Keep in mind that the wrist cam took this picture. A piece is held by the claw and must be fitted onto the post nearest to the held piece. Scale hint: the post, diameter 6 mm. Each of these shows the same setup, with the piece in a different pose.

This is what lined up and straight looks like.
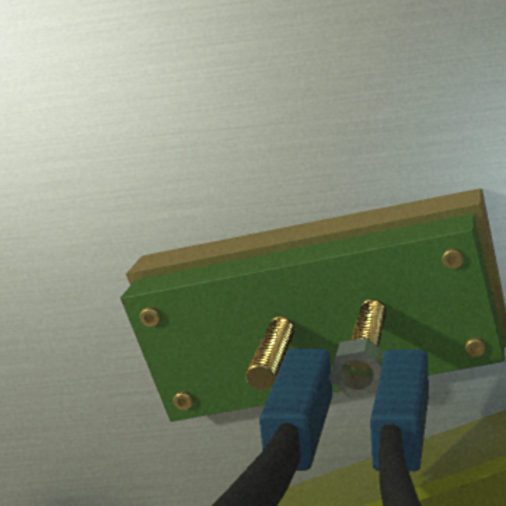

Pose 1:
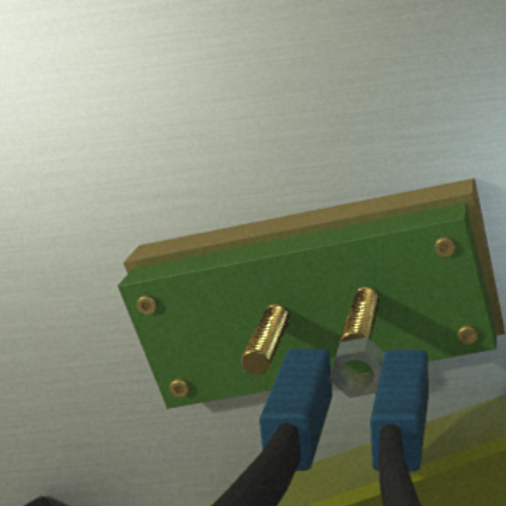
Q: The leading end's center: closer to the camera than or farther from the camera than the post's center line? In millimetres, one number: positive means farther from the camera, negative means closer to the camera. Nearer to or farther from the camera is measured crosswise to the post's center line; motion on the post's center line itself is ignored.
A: 0.7
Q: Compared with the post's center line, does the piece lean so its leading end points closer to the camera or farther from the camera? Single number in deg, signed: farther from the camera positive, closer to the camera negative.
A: 0.0
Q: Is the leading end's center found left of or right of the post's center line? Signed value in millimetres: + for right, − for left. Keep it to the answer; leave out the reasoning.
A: 2.0
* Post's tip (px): (354, 345)
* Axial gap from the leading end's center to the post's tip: 3.4 mm

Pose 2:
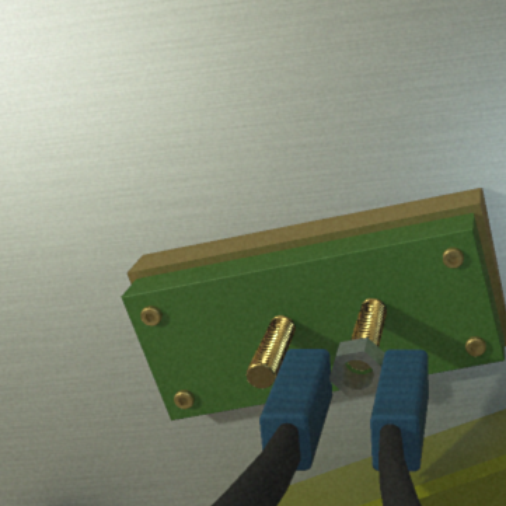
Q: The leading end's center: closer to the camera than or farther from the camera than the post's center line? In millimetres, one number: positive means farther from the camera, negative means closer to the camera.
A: 0.0
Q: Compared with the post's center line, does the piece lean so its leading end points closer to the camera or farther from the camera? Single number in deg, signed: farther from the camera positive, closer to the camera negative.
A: -0.1
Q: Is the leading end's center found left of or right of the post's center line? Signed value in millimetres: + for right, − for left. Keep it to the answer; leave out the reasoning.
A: 0.0
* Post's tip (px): (361, 358)
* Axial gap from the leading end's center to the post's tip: 0.5 mm

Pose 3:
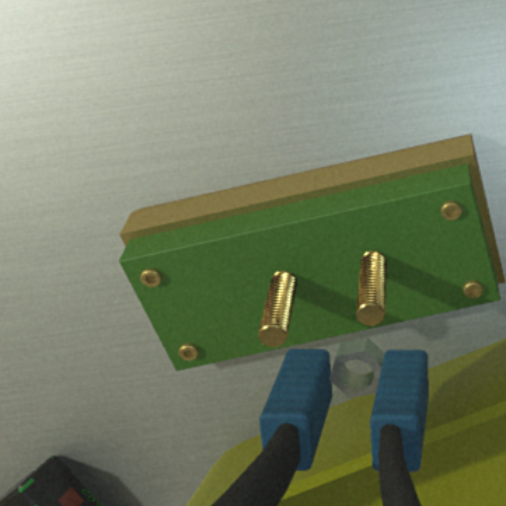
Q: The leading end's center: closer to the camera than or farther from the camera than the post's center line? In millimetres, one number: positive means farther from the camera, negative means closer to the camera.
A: 3.6
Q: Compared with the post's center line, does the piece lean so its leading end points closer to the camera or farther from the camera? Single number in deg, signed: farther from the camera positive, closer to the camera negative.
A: 8.4
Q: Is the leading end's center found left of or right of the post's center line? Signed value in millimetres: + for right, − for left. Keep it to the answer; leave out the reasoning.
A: -1.4
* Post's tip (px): (370, 315)
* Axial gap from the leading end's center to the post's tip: 9.3 mm
